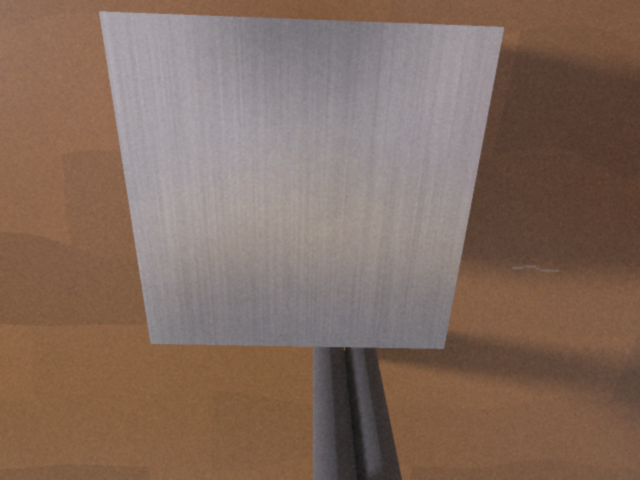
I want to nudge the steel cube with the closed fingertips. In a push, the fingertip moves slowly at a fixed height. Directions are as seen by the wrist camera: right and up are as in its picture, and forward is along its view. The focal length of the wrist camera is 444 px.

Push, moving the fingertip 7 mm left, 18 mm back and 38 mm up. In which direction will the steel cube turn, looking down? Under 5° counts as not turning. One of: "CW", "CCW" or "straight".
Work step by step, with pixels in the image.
The push goes from (343, 353) to (316, 198).
In the image, it goes mostly up.
The center of mass is at (303, 164). Projected to the push's height, it's at (305, 145).
The push's line passes through the center of mass.
Pushing up, through the center of mass, slides it with almost no turn.
Answer: straight
